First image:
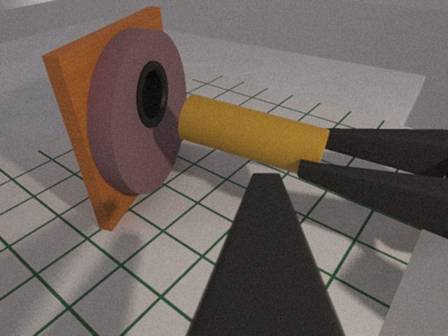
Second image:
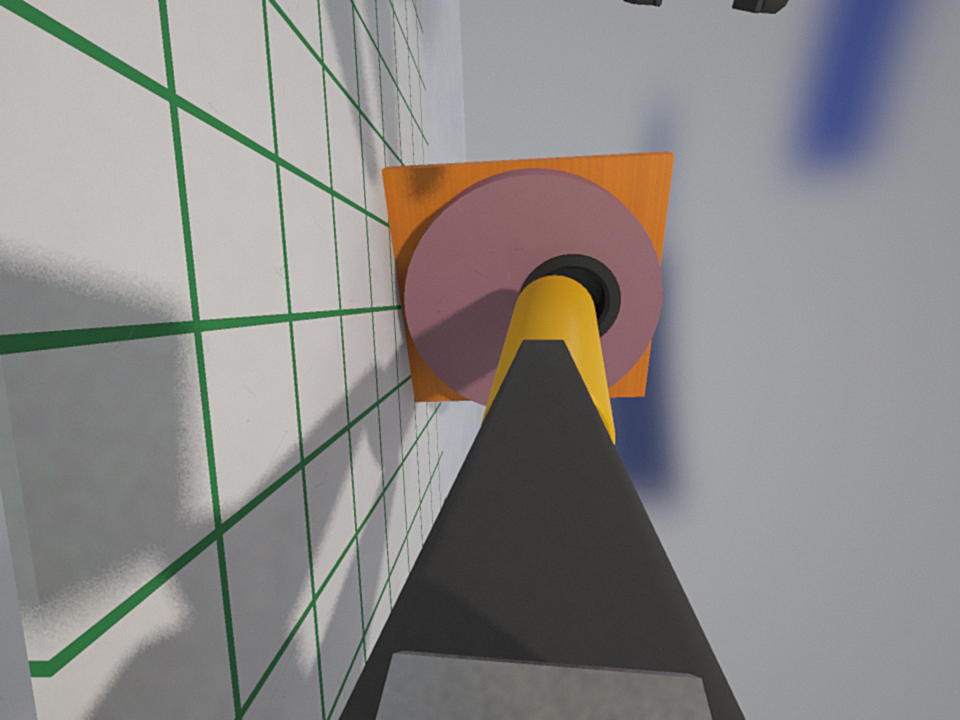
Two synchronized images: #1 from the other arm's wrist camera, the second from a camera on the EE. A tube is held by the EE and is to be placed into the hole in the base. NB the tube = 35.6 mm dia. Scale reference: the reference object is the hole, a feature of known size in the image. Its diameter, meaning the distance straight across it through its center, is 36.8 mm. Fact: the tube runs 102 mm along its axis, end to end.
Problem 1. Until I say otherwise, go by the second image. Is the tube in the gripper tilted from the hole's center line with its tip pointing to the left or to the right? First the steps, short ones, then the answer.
Tip at (554, 314)
20 mm back along its center line: (553, 330)
If it were straight, that would be at (558, 334)
The difference has a component of 4.2 px to the left
At about 2.46 px/mm, that's 4.2 / 2.46 = 1.7 mm
Its tail end leans asin(1.7 / 20) = 5° that way, so its tip points to the right
Answer: right

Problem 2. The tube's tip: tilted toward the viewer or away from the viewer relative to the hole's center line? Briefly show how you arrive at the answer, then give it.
Tip at (554, 314)
20 mm back along its center line: (553, 330)
If it were straight, that would be at (558, 334)
The difference has a component of 5.0 px toward the viewer
At about 2.17 px/mm, that's 5.0 / 2.17 = 2.3 mm
Its tail end leans asin(2.3 / 20) = 7° that way, so its tip points away from the viewer
Answer: away

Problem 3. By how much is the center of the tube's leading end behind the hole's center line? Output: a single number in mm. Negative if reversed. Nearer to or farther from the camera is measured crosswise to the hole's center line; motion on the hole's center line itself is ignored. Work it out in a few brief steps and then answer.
The second image: tip at (554, 314), hole at (569, 304)
The first image: tip at (189, 117), hole at (154, 95)
Let g be the gap along the axis, d the offset away from the second image's camera, and s the offset to the right in the second image
s ≈ -8.2 mm
In the second image it looks 2.4 mm out along the axis: 0.41 g + 0.91 d + 0.03 s = 2.4
In the first image it looks 26.6 mm out along the axis: 0.9 g + 0.33 d - 0.29 s = 26.6
Solving: g = 31.0 mm, d = -11.0 mm
Answer: -11.0

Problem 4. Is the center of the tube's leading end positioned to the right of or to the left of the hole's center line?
left
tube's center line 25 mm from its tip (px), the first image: (219, 125)
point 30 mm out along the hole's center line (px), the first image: (190, 99)
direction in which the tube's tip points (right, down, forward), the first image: [-0.93, -0.29, 0.23]
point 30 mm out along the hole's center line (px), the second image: (577, 330)
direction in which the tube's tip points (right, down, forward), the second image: [0.15, -0.41, 0.90]
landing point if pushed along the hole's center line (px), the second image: (548, 289)
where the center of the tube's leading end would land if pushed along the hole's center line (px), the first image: (151, 112)

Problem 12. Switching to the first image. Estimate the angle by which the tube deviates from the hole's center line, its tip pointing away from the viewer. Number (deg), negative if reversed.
+2

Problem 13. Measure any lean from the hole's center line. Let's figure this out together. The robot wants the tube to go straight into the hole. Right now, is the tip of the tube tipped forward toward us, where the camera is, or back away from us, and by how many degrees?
Back away from us, 2 degrees.
